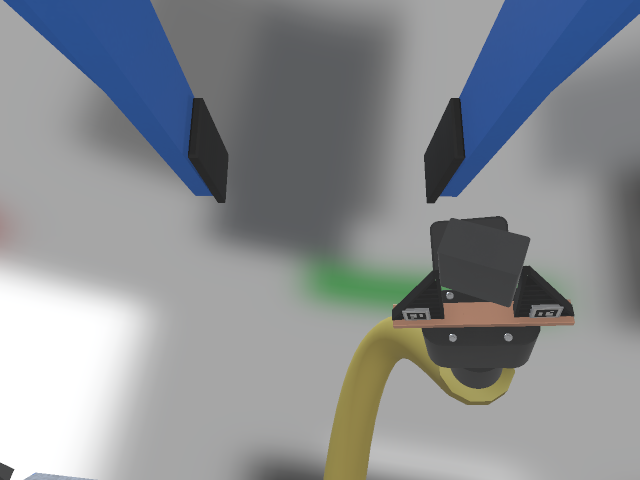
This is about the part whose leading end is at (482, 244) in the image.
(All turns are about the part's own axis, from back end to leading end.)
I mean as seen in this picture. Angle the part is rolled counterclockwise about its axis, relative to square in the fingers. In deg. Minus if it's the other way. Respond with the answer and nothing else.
-22
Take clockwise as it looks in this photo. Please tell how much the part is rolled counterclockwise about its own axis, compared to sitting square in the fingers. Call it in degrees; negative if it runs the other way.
-22
